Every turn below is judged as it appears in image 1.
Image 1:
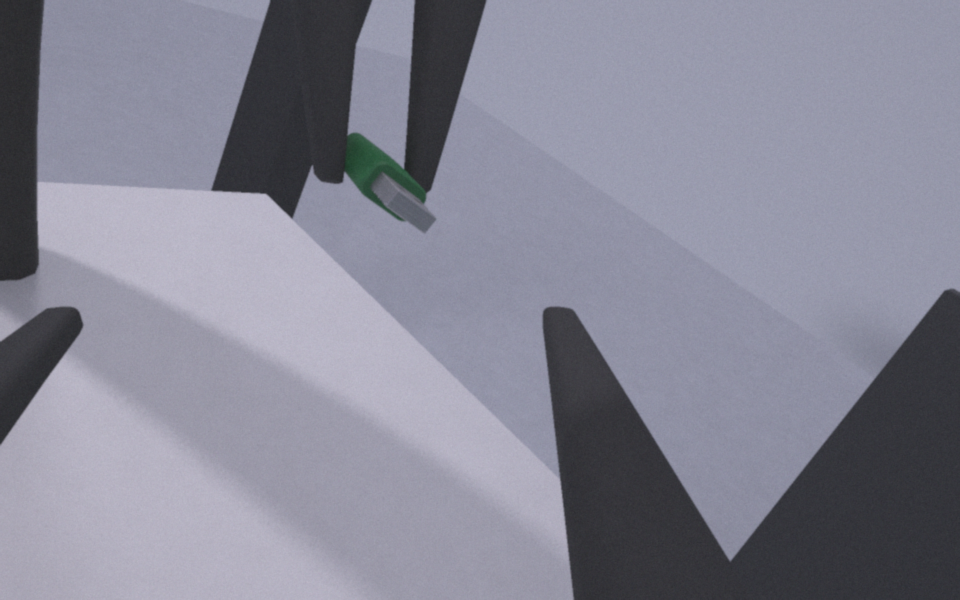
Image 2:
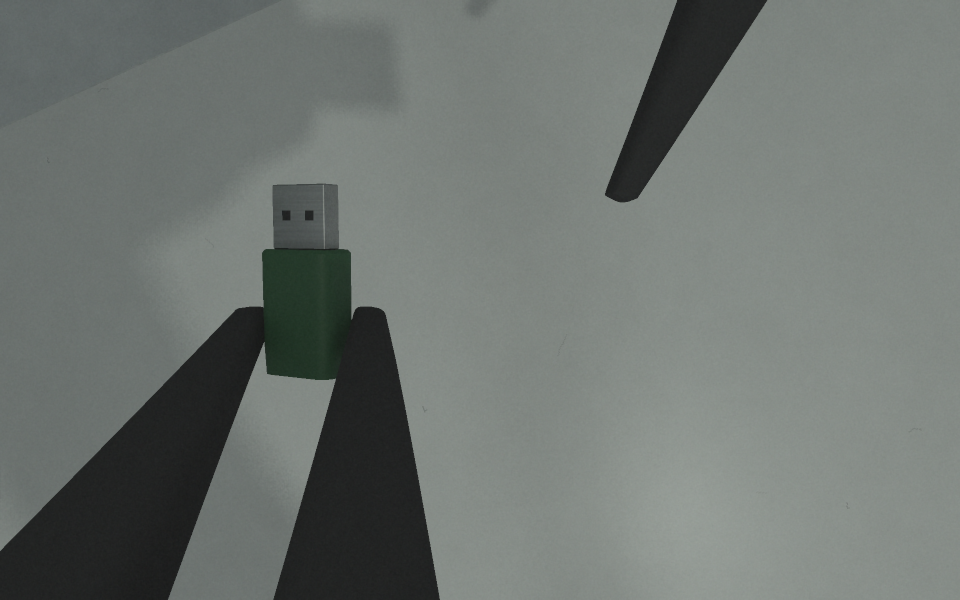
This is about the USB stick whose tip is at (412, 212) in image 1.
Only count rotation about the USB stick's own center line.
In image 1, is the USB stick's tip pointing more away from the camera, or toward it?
Toward
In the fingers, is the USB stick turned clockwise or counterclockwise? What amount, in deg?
Clockwise, 25.9°
